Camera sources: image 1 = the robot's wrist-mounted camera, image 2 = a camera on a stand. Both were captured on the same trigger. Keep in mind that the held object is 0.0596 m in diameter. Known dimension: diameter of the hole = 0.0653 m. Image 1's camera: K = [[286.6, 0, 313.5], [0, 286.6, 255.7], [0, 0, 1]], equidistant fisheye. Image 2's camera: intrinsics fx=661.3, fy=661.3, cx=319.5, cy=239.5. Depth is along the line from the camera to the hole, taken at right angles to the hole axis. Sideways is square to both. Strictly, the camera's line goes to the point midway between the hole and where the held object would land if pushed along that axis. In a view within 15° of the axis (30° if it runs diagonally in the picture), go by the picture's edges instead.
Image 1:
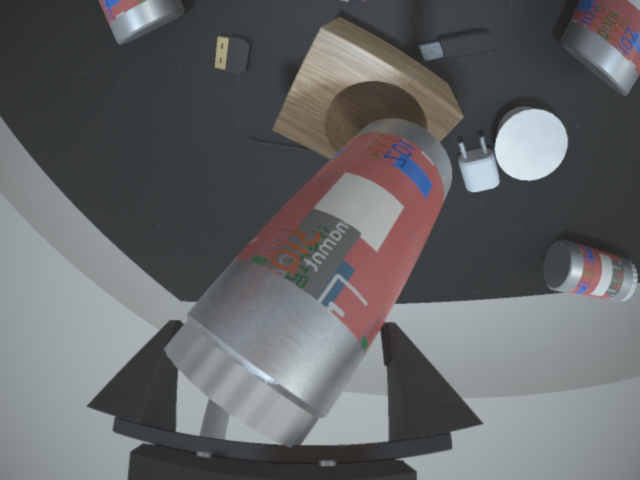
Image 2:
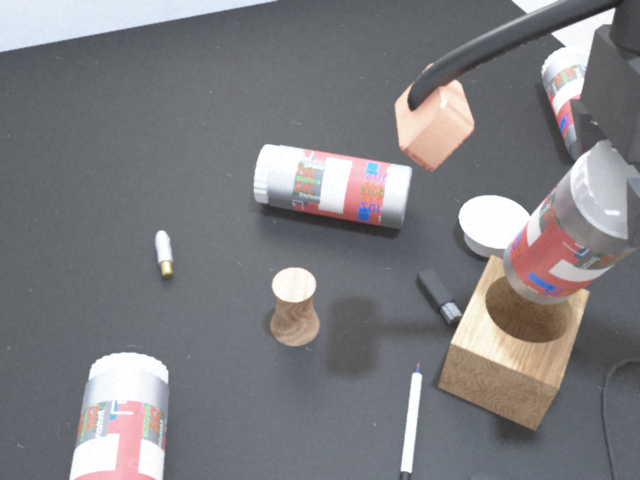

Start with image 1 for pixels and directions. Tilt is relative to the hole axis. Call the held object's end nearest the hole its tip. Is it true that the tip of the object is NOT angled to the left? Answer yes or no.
yes
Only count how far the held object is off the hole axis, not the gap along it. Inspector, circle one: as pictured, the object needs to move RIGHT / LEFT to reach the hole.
Left
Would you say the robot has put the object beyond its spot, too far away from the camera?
Yes
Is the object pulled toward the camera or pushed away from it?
pushed
